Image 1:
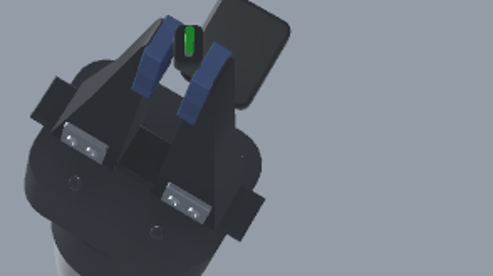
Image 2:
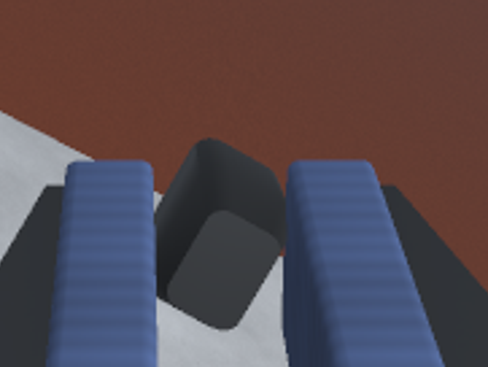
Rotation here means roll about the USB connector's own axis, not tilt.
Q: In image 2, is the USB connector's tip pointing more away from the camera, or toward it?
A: Away
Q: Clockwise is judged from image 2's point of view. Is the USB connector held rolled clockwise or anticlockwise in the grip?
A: Clockwise
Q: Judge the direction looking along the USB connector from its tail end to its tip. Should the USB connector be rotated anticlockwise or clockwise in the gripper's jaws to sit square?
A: Anticlockwise
